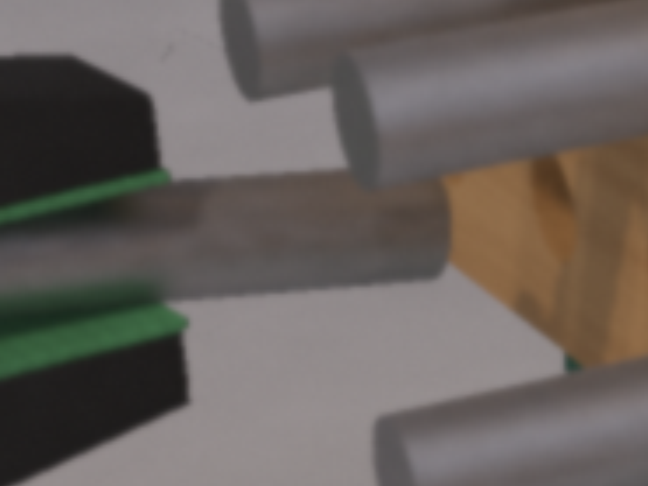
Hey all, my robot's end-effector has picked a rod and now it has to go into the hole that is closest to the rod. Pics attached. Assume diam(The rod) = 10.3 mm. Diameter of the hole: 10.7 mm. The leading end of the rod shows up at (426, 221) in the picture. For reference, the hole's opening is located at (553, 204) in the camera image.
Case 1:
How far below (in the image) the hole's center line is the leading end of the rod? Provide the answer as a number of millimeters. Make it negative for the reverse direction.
-0.8

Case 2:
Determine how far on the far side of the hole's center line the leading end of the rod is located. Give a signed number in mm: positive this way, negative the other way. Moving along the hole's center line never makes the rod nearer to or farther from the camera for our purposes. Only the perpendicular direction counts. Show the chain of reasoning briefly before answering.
Tip at (426, 221), hole at (553, 204)
Gap along the axis ≈ 12.4 mm
Pushed straight in, it lands at (561, 193)
Its miss has a component of 9.8 px to the near side
Scale that way ≈ 3.62 px/mm
Offset = 9.8 / 3.62 = 2.7 mm
Final answer: -2.7

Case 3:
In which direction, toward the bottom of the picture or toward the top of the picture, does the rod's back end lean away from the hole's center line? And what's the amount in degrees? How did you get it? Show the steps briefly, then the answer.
Tip at (426, 221)
30 mm back along its center line: (95, 246)
If it were straight, that would be at (87, 292)
The difference has a component of 42.7 px toward the top of the picture
At about 11.98 px/mm, that's 42.7 / 11.98 = 3.6 mm
Its back end leans asin(3.6 / 30) = 7° that way, so its tip points toward the bottom of the picture
Final answer: 7° up

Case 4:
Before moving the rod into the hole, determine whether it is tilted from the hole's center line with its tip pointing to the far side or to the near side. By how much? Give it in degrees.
8° to the far side
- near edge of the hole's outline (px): (572, 200)
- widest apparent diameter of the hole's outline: 120 px
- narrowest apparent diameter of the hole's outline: 38 px
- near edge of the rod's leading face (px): (452, 217)
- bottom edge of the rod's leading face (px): (432, 280)
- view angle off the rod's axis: 65°
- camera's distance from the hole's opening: 39.8 cm
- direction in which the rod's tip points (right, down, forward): [0.83, -0.05, 0.55]
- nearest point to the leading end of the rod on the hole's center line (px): (419, 232)
